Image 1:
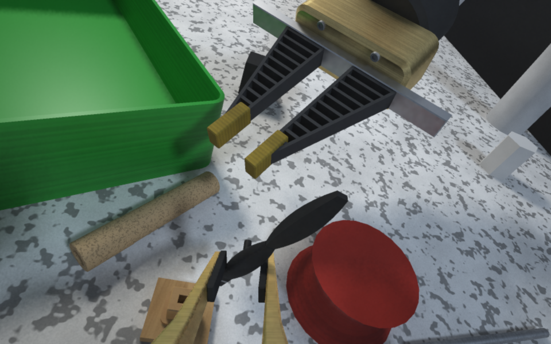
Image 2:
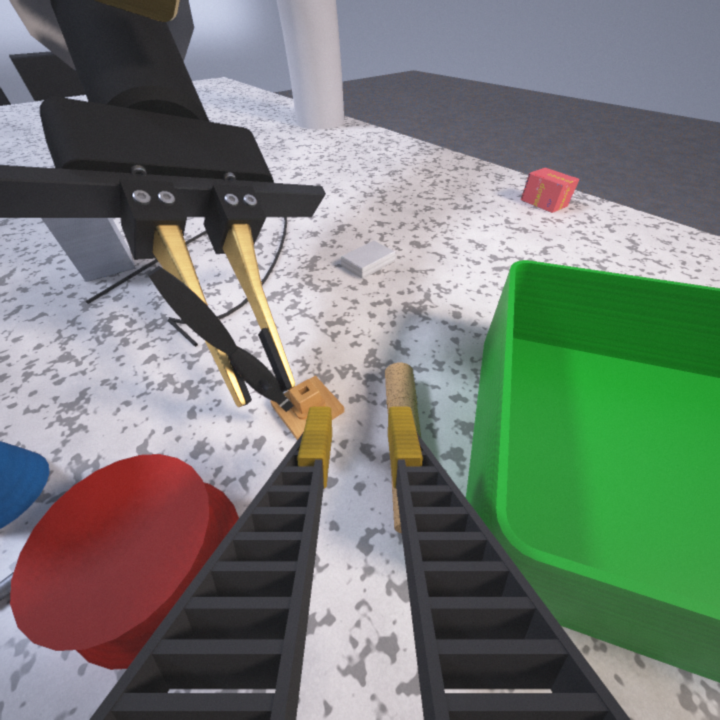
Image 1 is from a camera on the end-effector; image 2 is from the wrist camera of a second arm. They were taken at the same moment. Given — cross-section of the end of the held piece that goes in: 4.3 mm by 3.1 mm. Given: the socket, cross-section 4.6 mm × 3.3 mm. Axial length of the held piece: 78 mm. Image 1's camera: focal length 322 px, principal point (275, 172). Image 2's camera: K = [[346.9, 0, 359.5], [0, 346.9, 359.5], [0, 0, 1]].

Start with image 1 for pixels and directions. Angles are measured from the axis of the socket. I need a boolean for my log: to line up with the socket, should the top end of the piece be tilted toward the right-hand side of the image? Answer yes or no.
no
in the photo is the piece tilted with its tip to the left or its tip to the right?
left
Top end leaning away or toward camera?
toward
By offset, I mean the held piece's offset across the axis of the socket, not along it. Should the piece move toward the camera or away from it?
toward
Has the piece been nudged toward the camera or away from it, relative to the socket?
Away from it
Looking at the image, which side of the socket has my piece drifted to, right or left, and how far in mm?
Right, 10.8 mm
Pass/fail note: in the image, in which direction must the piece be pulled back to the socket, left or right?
Left
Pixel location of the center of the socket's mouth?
(184, 299)
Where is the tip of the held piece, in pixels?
(216, 281)
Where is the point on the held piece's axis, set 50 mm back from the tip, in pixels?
(284, 235)
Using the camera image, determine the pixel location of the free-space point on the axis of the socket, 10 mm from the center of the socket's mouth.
(186, 288)
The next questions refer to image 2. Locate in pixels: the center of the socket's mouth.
(303, 390)
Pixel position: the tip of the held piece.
(288, 407)
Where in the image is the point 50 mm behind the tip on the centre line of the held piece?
(218, 335)
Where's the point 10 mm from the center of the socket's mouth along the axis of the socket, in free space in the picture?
(300, 376)
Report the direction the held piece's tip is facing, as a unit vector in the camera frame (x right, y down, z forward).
[0.30, 0.57, 0.77]
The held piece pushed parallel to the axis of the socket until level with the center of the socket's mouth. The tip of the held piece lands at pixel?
(290, 413)
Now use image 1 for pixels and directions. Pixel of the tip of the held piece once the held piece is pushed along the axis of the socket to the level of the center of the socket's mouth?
(215, 286)
